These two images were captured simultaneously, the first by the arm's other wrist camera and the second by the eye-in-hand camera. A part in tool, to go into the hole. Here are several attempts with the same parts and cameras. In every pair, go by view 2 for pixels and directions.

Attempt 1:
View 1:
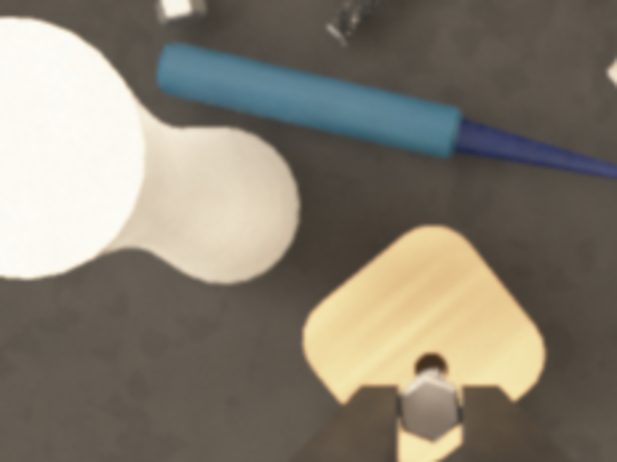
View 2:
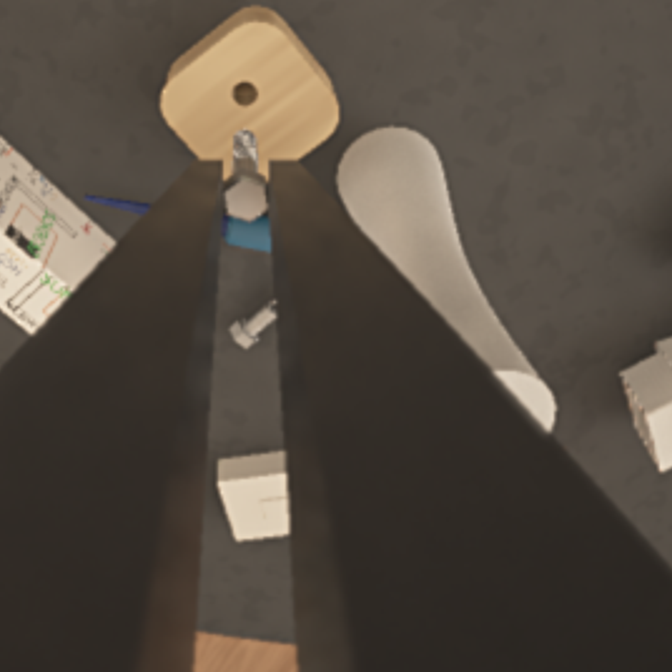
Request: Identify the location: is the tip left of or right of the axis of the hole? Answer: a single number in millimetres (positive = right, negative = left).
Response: 0.0

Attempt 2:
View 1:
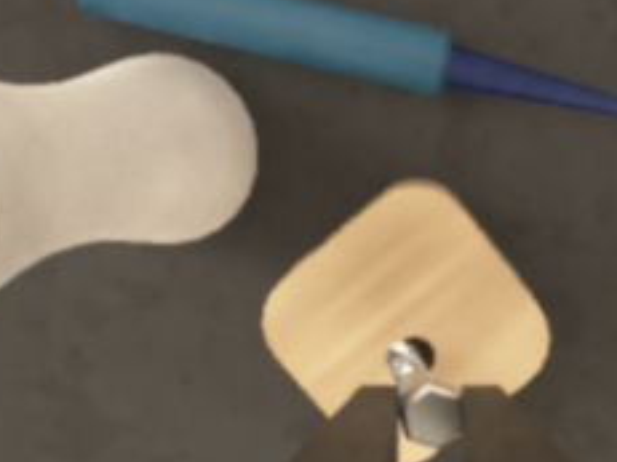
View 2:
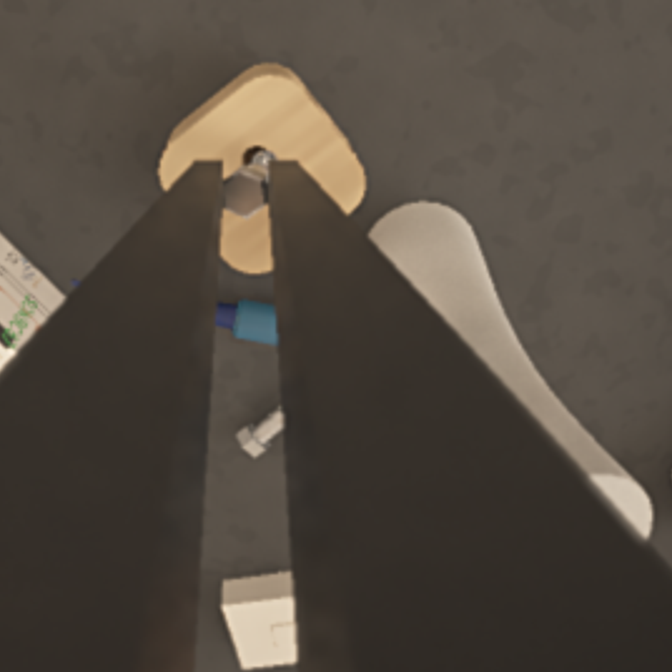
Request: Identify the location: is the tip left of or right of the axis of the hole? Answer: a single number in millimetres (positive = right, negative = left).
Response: 2.1

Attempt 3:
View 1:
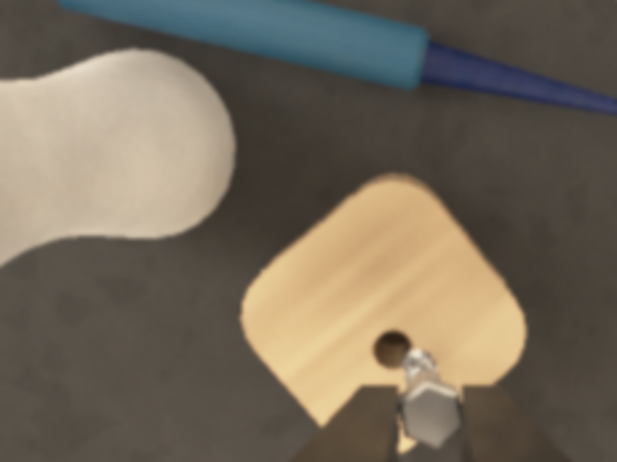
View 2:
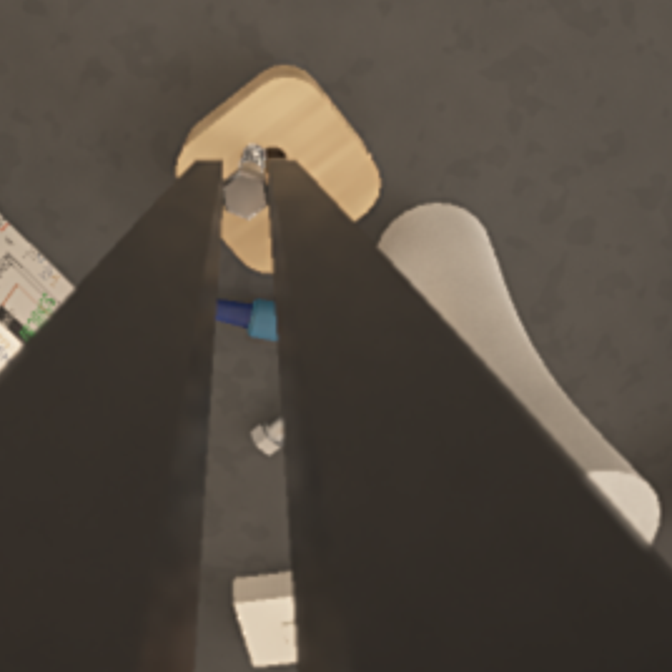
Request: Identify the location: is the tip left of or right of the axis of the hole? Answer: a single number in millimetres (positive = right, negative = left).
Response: -3.9

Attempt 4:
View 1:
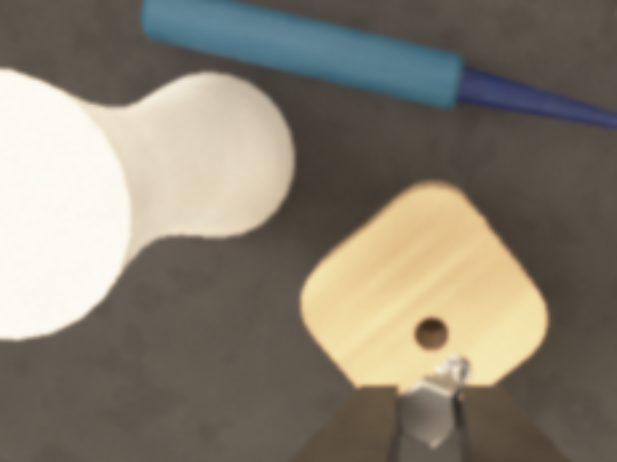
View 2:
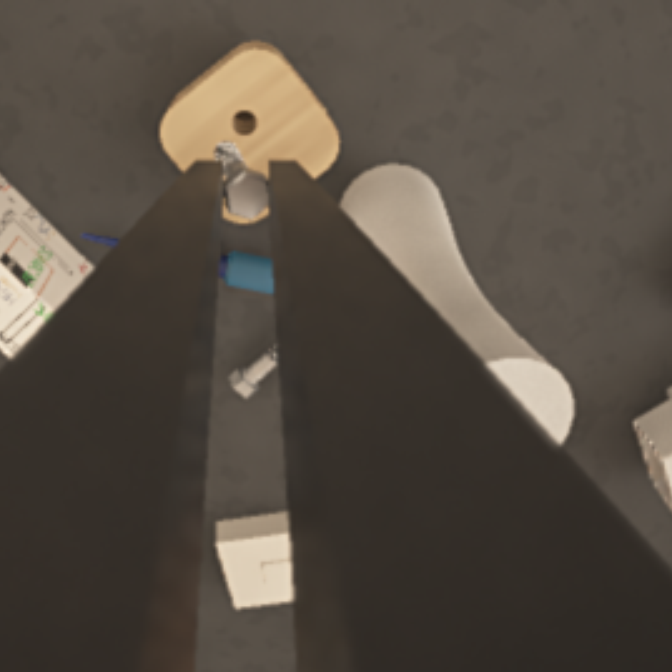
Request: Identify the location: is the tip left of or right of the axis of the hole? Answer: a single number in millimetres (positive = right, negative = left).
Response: -3.9

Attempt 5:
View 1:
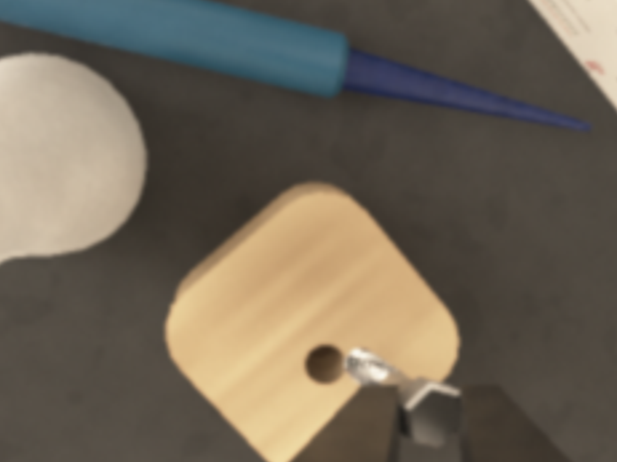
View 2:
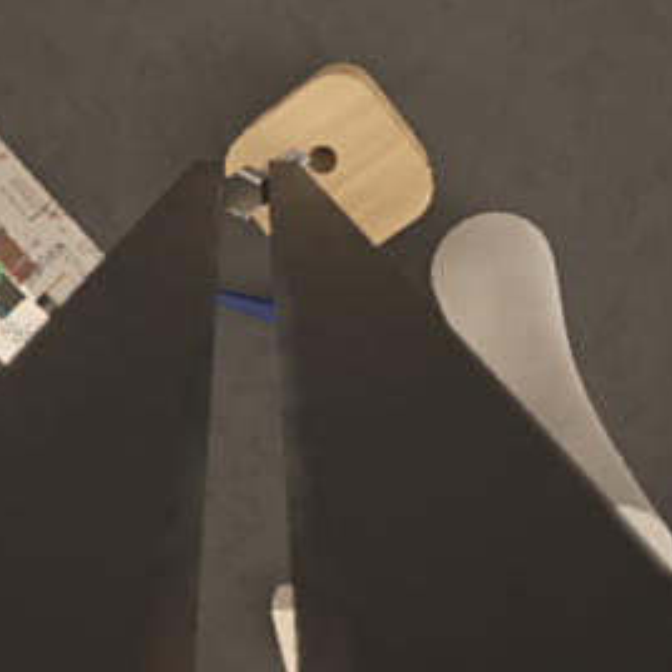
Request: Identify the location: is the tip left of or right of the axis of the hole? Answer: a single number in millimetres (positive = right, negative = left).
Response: -5.1

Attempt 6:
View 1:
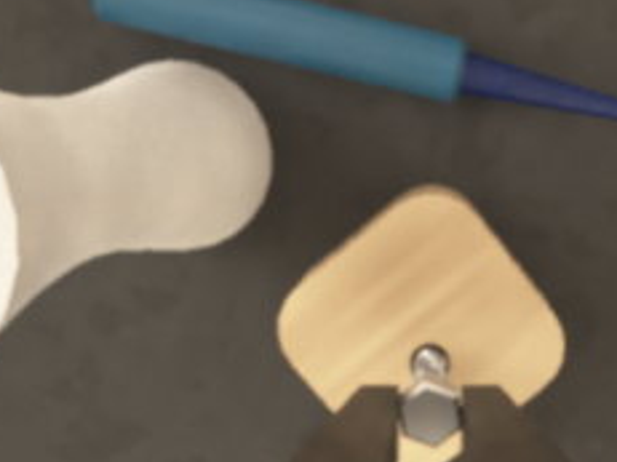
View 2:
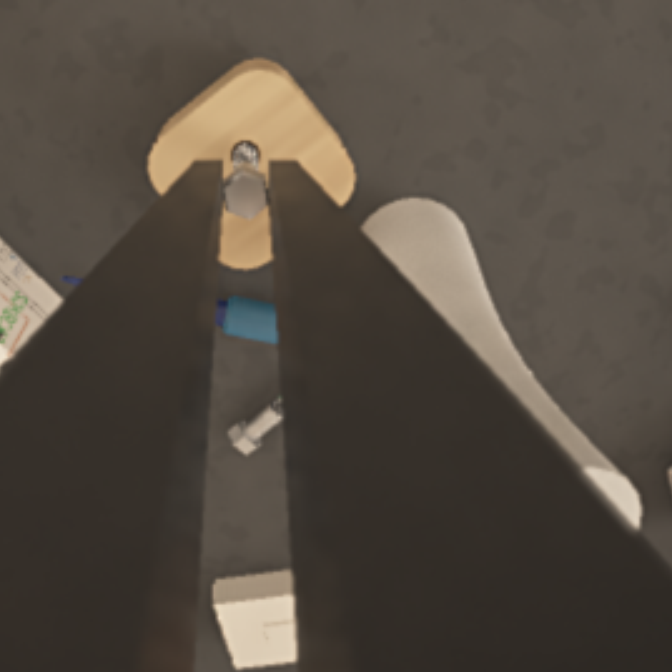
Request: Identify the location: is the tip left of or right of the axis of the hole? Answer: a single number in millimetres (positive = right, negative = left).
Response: 0.0
